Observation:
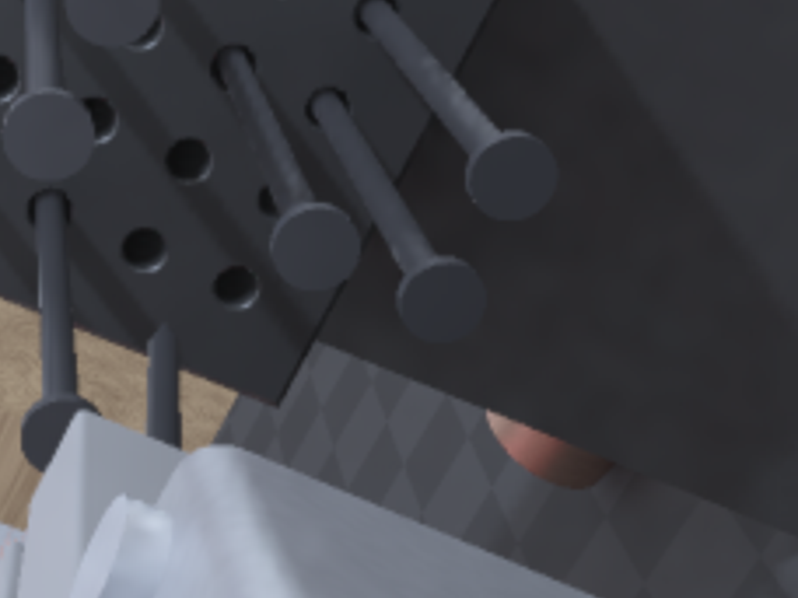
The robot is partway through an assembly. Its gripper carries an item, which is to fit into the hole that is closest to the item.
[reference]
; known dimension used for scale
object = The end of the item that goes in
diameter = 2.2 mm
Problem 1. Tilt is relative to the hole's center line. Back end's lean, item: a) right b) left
b

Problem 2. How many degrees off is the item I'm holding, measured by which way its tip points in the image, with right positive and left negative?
5°

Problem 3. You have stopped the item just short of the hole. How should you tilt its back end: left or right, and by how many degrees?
Right, 5°
